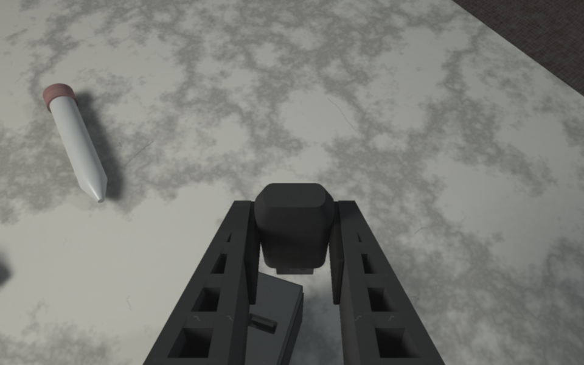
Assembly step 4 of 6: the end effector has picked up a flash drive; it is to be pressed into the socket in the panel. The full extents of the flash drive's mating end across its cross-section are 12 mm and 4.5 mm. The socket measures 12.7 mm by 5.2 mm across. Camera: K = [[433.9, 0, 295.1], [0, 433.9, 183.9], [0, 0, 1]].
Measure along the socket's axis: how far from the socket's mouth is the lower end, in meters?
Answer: Hard to tell from nearly end-on: probably 0.0370 to 0.0570 m. A side view would help.
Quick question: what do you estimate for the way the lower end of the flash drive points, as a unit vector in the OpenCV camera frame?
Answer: [0.00, 0.47, 0.88]
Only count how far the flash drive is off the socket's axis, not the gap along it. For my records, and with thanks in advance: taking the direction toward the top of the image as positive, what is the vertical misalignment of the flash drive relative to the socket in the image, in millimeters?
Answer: +8.8 mm
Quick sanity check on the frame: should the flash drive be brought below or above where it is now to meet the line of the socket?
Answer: Below
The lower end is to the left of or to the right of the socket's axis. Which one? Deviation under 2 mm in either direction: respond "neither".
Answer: Right
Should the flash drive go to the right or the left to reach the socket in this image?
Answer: The left
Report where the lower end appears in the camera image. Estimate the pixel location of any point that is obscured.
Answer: (294, 268)
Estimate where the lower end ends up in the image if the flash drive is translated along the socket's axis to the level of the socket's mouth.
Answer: (295, 302)
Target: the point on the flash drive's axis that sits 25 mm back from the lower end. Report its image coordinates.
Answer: (294, 240)
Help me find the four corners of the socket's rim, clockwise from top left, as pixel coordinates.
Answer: (249, 312), (278, 322), (274, 334), (245, 324)
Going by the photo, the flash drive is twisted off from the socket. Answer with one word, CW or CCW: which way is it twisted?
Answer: CCW
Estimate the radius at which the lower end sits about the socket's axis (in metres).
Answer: 0.0165
